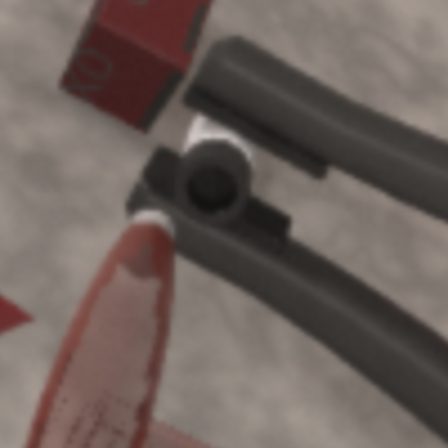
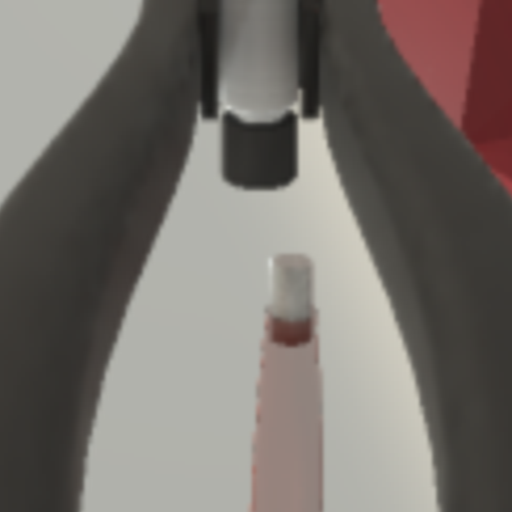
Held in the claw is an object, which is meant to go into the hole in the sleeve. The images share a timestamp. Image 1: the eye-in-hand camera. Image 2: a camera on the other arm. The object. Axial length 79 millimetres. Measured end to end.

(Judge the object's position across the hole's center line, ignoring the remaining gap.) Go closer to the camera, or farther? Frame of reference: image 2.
Closer.
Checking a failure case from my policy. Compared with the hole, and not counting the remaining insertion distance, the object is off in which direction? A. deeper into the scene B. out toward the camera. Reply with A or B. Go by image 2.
A
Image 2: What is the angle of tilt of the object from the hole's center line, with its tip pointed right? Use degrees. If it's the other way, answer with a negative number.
1.0
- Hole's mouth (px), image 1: [211, 190]
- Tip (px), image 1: [151, 231]
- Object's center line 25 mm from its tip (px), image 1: [127, 309]
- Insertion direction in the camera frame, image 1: [0.00, -0.36, 0.93]
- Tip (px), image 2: [292, 261]
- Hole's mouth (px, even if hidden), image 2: [259, 178]
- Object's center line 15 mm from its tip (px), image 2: [289, 388]
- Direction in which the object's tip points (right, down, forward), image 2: [0.02, -0.99, -0.14]
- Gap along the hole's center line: 11.2 mm
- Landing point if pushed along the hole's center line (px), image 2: [292, 164]
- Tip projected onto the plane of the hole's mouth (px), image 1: [161, 200]
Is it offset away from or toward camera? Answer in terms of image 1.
Away
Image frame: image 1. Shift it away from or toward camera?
Toward
